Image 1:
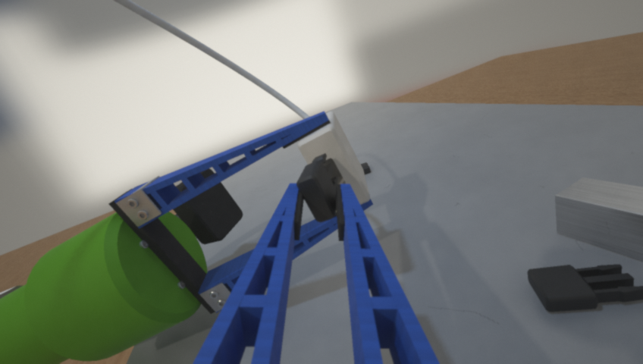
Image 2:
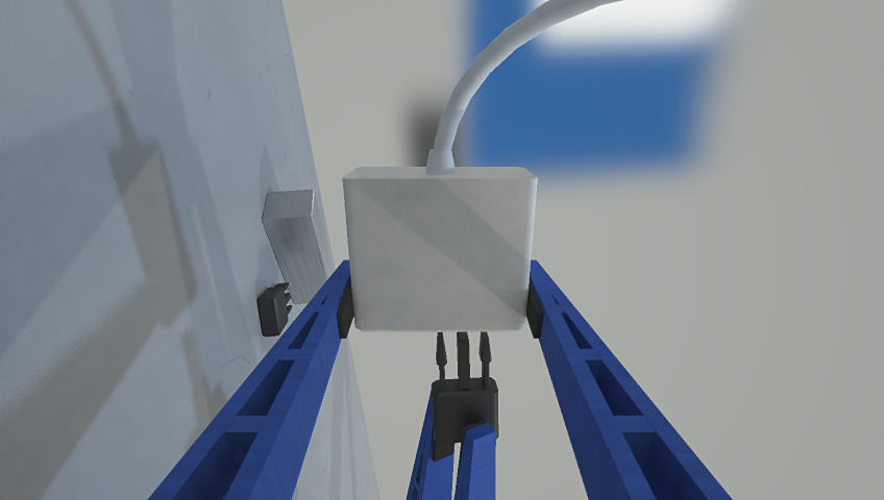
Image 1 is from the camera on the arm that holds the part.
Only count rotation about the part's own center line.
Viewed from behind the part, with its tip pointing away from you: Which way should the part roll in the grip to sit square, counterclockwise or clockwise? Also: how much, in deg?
27° clockwise
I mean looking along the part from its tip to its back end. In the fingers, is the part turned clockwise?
yes
